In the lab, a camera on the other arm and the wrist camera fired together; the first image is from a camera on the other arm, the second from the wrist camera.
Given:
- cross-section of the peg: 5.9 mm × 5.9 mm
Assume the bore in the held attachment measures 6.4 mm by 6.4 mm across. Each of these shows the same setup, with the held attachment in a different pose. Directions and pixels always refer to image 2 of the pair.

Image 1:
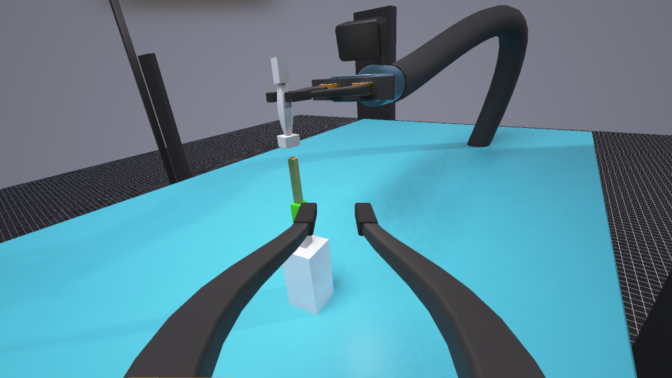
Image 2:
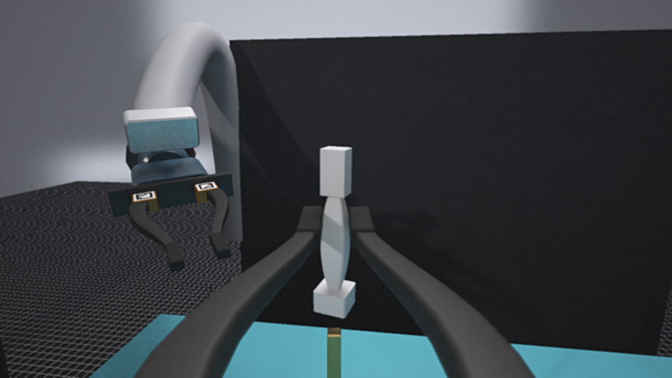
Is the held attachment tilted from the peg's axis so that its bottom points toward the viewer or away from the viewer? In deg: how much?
2° away
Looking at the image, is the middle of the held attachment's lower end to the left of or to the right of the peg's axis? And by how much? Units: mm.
0.2 mm right
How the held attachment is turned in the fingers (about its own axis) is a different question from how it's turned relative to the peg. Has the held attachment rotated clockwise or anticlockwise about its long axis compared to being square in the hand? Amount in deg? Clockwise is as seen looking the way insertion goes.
21° clockwise

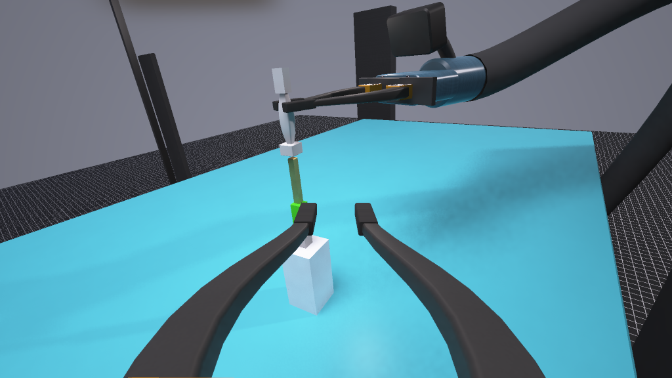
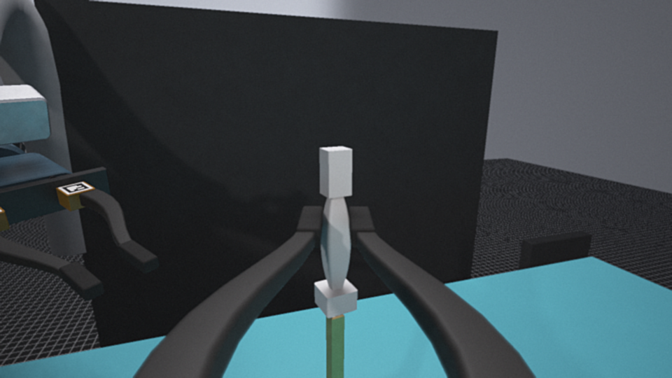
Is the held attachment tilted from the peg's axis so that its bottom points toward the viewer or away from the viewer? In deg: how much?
0°
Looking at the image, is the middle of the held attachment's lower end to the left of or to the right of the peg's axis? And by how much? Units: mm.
0.1 mm right
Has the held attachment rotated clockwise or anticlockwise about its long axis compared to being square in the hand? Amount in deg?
26° anticlockwise

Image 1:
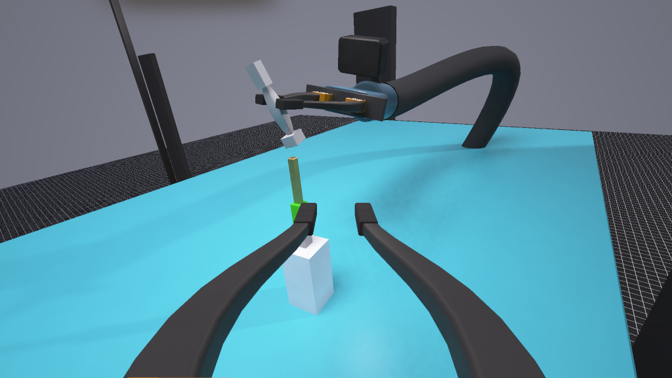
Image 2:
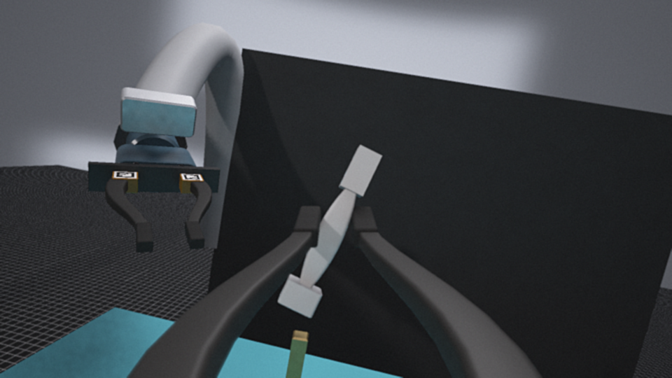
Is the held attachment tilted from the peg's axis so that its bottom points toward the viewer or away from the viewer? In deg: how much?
13° toward
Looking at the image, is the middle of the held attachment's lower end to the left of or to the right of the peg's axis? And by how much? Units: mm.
4.1 mm left
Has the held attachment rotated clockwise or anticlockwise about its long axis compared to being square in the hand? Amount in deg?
5° anticlockwise
